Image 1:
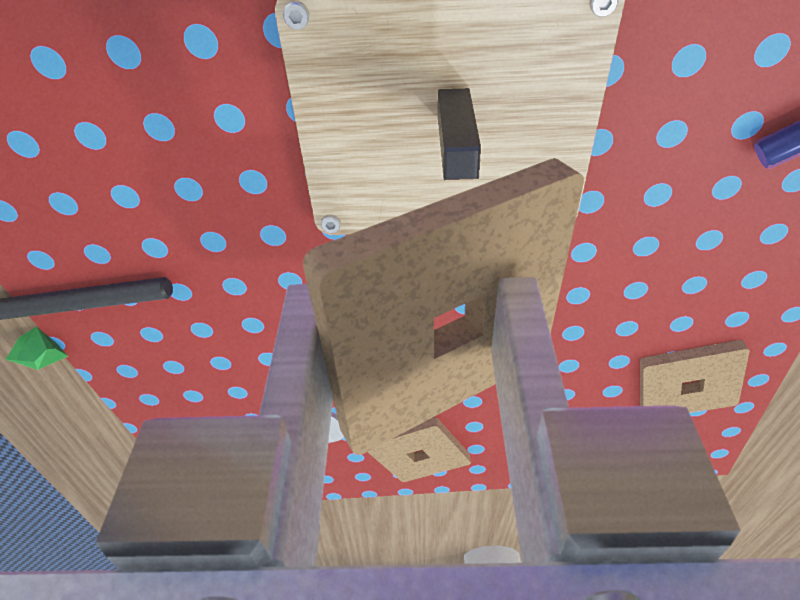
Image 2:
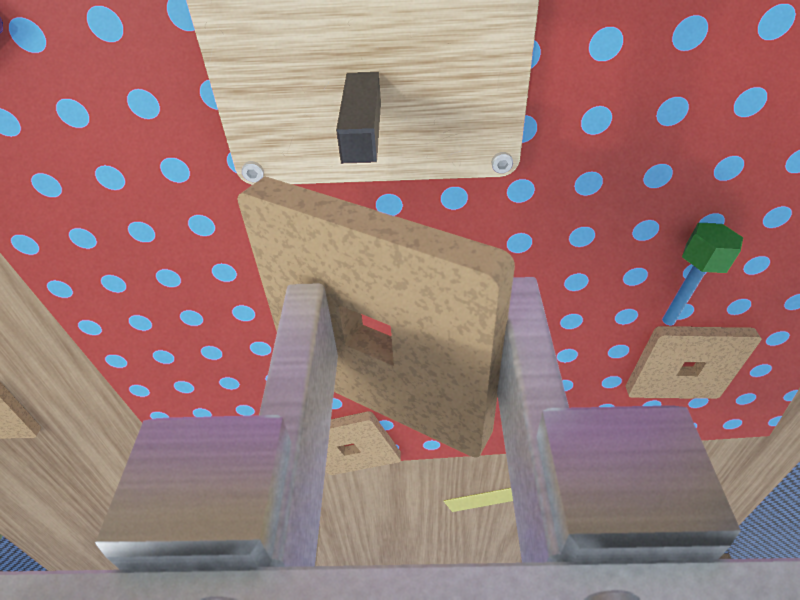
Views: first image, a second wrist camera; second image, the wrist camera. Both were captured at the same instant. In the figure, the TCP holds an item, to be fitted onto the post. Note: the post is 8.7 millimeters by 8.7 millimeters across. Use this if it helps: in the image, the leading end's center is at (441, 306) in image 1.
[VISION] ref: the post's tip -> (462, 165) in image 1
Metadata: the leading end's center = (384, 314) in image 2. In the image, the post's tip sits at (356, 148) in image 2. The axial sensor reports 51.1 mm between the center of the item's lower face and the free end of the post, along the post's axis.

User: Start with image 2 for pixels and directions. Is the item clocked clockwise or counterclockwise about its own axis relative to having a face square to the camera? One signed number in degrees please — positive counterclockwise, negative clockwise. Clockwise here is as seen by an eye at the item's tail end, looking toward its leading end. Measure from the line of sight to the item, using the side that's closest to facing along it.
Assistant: 29.8
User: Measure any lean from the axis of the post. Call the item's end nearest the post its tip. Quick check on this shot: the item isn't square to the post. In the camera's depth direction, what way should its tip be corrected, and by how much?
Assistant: Away from the camera, 4.7°
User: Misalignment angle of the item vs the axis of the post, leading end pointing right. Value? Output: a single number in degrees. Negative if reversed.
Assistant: 29.8
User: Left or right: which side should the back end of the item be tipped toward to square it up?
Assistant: Right
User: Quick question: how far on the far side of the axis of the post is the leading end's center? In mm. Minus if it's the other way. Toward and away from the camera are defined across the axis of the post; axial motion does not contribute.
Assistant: 2.4
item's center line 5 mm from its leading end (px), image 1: (457, 325)
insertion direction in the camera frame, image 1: [0.00, -0.71, 0.71]
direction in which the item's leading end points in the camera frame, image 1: [-0.50, -0.60, 0.62]
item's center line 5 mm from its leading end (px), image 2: (368, 333)
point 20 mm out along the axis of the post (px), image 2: (350, 196)
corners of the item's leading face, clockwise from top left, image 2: (258, 172), (517, 252), (492, 436), (304, 351)
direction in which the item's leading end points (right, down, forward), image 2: [0.50, -0.62, 0.60]
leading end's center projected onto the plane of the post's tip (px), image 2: (389, 160)
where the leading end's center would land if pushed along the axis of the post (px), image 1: (430, 153)
